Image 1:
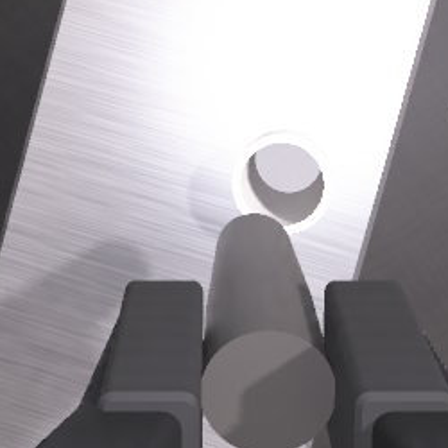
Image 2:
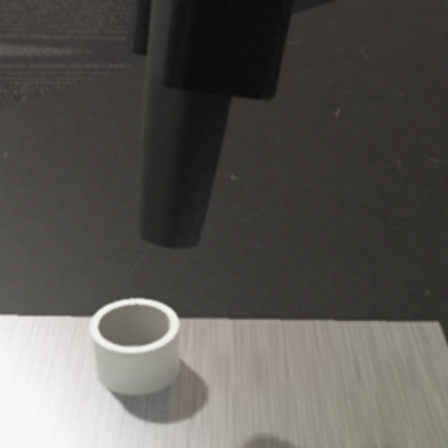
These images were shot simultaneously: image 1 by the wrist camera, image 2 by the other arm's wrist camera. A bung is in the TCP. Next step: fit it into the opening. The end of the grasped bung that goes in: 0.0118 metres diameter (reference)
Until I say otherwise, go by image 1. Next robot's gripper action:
Swing the bung's tail end 6.2 degrees to the left and 10.7 degrees toward the top of the picture, pivoting on its tip. Move the bung 3.0 mm to the right and 5.8 mm toward the top of the picture. Then slide it straight in.

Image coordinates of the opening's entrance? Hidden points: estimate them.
(282, 184)

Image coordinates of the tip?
(253, 248)

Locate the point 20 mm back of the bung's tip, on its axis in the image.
(261, 323)

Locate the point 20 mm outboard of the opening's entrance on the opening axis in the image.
(276, 206)

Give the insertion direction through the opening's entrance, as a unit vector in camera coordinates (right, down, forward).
[0.11, -0.01, 0.99]

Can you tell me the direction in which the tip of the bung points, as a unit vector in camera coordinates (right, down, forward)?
[0.00, -0.20, 0.98]

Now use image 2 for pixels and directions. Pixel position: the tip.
(168, 235)

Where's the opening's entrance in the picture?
(134, 324)

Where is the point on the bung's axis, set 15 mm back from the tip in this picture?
(182, 135)

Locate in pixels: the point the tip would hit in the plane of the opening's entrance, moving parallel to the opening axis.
(171, 329)

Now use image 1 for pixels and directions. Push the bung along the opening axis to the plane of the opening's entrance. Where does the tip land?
(262, 222)

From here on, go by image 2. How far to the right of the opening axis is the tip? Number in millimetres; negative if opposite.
6.2

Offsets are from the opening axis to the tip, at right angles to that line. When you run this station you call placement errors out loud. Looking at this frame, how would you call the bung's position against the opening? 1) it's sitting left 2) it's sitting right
2
